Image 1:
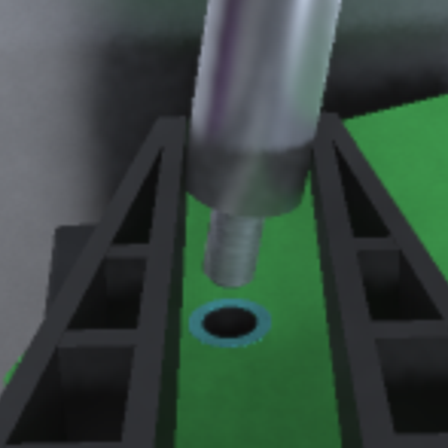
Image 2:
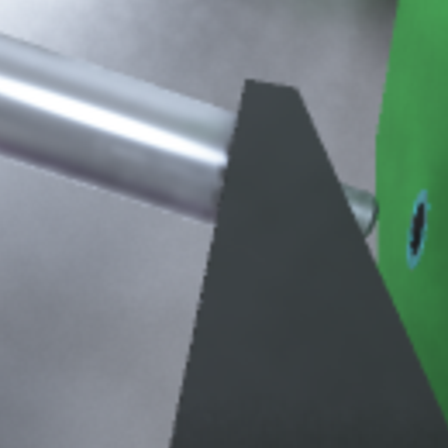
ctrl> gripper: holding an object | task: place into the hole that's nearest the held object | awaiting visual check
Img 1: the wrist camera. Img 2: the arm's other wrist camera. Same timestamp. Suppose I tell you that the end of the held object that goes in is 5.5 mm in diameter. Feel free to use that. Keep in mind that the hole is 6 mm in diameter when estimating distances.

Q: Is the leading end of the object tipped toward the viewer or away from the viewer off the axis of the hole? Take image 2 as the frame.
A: away

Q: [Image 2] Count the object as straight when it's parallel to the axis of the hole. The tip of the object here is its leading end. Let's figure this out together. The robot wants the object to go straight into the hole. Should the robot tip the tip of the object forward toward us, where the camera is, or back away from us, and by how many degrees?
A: Forward toward us, 6 degrees.
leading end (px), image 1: [227, 277]
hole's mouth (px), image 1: [230, 322]
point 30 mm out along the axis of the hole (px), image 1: [218, 58]
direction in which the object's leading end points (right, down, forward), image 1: [-0.14, 0.92, 0.36]
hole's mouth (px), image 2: [417, 229]
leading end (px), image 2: [371, 219]
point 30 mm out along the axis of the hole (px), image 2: [145, 182]
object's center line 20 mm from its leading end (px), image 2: [199, 162]
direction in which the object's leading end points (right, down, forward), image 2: [0.93, 0.33, 0.15]
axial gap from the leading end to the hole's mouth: 5.1 mm
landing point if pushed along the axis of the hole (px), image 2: [417, 227]
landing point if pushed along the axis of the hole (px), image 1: [229, 319]
